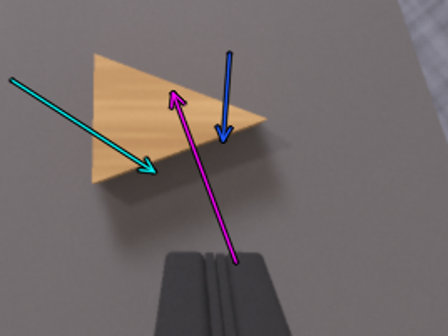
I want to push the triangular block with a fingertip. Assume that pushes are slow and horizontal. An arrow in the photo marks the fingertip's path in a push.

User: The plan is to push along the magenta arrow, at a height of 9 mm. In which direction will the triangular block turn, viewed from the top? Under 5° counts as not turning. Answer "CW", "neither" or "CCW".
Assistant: CCW
